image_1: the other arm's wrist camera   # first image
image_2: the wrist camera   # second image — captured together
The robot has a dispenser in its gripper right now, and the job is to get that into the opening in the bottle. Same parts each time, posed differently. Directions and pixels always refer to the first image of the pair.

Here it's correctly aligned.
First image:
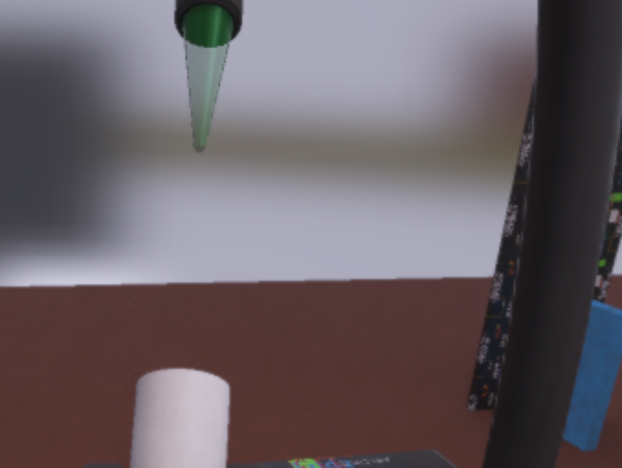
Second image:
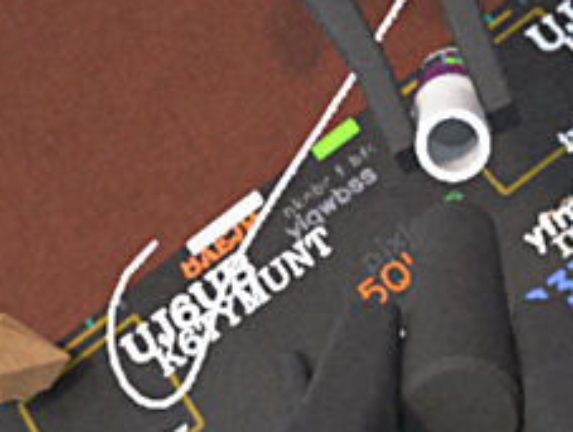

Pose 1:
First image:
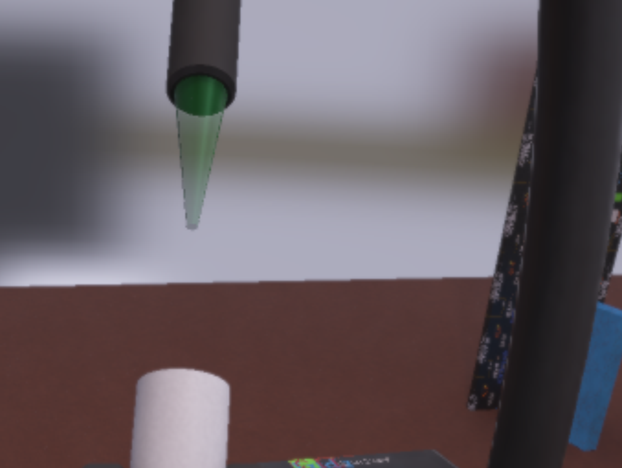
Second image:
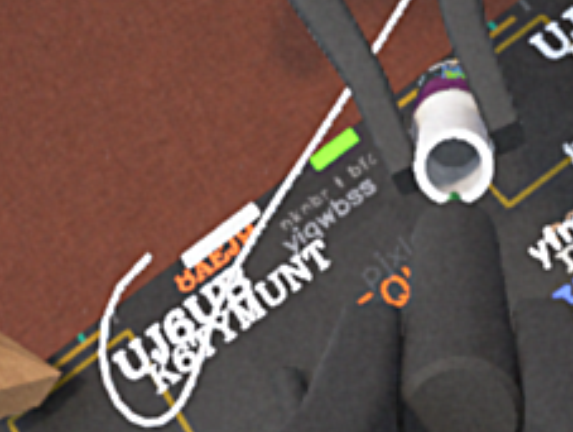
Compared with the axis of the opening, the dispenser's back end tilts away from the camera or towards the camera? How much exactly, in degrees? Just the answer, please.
0°
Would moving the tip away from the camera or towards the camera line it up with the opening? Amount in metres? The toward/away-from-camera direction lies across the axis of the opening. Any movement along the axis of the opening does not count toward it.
0.001 m away
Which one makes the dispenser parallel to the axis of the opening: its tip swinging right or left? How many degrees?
0°
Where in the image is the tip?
(191, 226)
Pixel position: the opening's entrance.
(183, 387)
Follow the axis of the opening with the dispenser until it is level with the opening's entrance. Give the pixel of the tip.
(181, 385)
